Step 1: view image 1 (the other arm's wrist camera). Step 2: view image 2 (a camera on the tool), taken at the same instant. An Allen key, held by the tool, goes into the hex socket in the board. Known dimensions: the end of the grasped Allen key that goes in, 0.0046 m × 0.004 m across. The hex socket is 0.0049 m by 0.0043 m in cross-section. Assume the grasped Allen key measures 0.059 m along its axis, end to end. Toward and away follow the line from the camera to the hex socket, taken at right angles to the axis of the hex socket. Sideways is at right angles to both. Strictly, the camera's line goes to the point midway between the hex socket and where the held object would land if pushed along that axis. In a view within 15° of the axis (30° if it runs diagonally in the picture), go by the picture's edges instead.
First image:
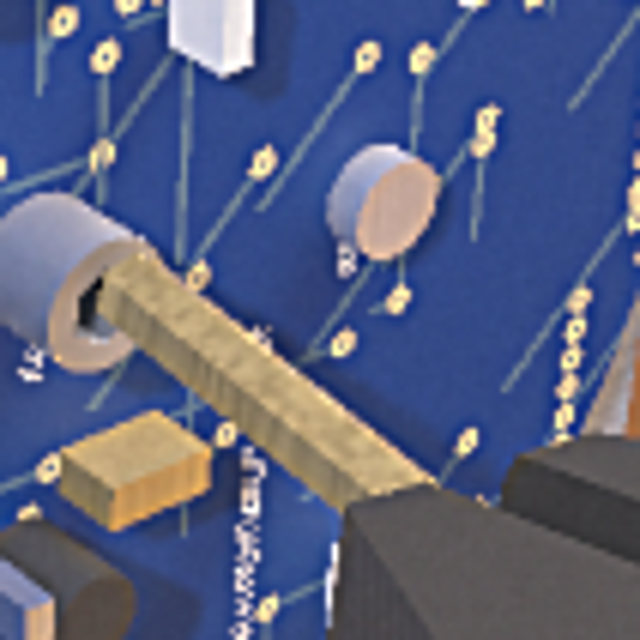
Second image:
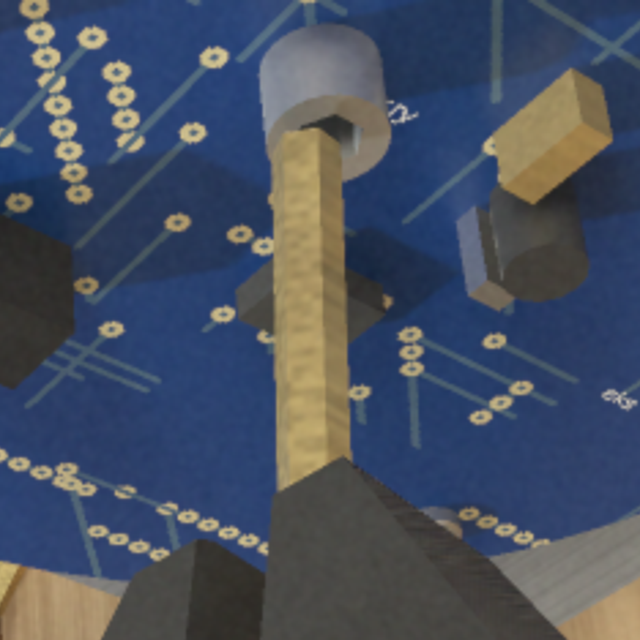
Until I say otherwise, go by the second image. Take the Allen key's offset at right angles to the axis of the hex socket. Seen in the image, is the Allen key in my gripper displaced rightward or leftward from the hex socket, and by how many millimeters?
Leftward, 1.5 mm
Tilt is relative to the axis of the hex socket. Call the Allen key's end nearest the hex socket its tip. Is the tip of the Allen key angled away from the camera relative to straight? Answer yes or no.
no
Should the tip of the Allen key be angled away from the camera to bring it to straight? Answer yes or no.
yes
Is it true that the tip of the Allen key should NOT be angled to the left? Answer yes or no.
no
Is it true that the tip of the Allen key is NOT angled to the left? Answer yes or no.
yes
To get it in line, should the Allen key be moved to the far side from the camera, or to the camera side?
To the far side from the camera, 1.6 mm.
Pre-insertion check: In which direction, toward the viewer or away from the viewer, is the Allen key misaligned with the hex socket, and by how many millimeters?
Toward the viewer, 1.6 mm
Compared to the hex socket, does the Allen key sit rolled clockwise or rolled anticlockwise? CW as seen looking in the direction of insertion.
Clockwise
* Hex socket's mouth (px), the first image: [106, 306]
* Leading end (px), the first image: [127, 285]
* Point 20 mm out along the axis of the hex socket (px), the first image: [349, 468]
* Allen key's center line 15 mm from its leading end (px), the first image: [286, 415]
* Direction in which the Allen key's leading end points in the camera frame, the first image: [-0.48, -0.47, 0.74]
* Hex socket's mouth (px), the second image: [328, 140]
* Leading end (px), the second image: [306, 146]
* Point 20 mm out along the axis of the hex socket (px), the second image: [357, 376]
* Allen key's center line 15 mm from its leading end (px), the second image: [310, 335]
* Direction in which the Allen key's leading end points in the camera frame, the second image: [0.02, -0.91, 0.40]
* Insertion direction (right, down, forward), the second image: [-0.03, -0.88, 0.48]
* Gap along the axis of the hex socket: 1.7 mm
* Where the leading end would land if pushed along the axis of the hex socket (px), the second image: [303, 127]
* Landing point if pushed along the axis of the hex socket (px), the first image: [107, 273]
